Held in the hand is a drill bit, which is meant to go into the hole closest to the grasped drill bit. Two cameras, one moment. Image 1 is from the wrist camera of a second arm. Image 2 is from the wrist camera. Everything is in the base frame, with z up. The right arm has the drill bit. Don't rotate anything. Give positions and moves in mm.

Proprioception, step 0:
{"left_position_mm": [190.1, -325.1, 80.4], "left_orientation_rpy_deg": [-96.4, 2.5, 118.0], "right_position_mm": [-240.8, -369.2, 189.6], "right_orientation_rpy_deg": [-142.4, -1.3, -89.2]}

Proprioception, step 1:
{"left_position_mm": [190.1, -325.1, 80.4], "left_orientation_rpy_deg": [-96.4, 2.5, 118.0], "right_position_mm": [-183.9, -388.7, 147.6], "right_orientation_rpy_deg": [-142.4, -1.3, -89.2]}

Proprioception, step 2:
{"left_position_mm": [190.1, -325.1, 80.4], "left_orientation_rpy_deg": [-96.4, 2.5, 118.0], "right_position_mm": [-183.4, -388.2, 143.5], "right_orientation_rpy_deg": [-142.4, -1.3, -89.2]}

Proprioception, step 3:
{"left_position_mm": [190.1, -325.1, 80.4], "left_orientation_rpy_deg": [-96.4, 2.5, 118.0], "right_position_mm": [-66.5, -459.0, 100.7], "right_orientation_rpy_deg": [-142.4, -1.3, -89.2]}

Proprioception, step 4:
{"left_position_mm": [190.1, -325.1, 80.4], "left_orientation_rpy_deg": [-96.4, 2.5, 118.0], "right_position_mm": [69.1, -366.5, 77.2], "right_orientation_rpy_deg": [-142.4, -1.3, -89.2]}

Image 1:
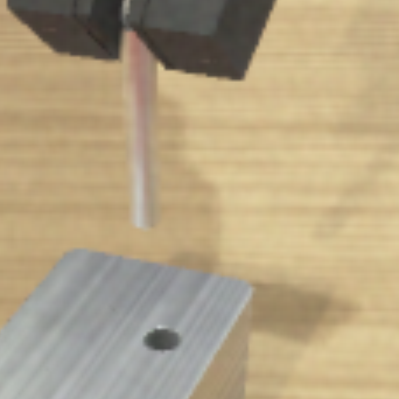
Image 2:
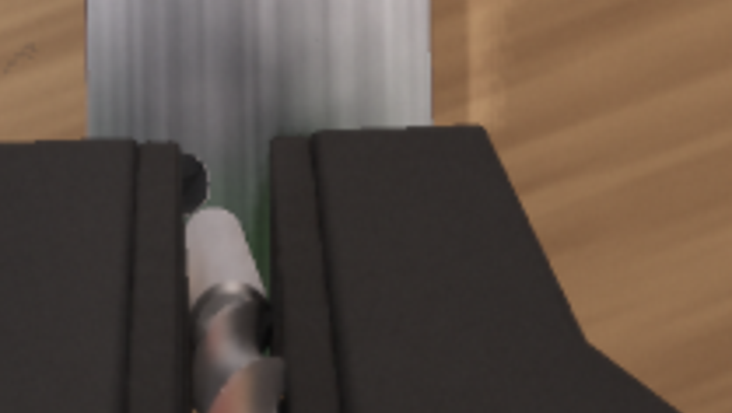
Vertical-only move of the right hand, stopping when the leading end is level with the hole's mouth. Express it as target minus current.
[0.0, 0.0, -21.0]
